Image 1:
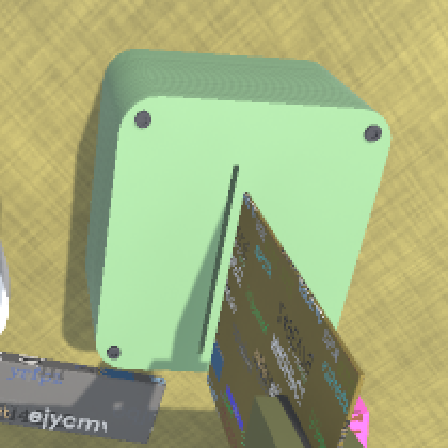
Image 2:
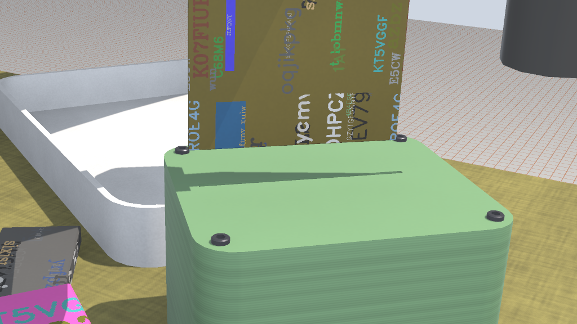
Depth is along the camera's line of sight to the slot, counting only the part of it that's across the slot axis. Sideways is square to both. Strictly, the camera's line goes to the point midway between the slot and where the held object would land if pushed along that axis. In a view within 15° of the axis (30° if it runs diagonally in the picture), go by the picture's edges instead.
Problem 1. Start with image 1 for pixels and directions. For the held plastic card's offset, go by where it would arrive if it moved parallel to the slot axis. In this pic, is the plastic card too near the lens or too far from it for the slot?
Too far
